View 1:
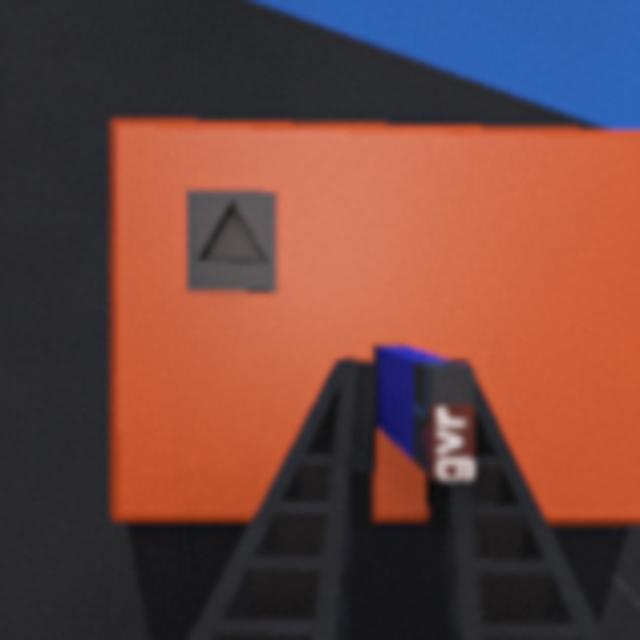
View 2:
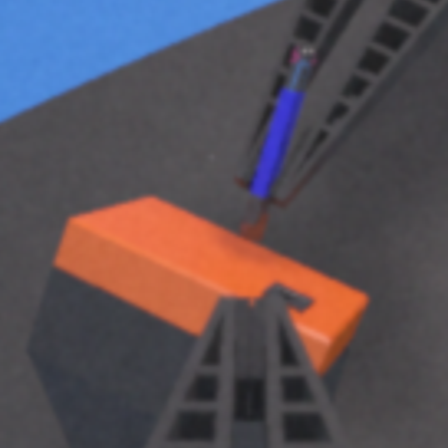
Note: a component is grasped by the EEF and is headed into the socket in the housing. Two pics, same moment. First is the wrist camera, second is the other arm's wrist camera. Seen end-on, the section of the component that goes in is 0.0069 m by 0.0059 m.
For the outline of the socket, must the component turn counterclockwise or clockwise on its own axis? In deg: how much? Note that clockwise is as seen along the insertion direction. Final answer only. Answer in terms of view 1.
0 degrees

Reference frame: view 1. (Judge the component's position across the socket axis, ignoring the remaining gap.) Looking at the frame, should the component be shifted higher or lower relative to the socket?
Higher

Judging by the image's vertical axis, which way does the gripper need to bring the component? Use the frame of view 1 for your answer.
Up
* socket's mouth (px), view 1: (232, 241)
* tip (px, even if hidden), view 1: (381, 380)
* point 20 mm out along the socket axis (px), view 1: (219, 235)
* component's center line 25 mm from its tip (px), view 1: (407, 395)
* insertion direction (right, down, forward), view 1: [-0.06, -0.09, 0.99]
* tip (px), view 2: (247, 238)
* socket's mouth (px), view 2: (289, 295)
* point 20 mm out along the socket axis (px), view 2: (318, 226)
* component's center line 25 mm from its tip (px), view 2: (274, 155)
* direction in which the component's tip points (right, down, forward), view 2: [-0.29, 0.90, 0.31]
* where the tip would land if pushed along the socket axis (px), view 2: (242, 252)
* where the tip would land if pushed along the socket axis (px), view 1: (380, 377)

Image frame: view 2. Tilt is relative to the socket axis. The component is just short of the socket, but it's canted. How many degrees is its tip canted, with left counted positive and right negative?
-4°

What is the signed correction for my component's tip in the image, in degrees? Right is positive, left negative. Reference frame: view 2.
-4°
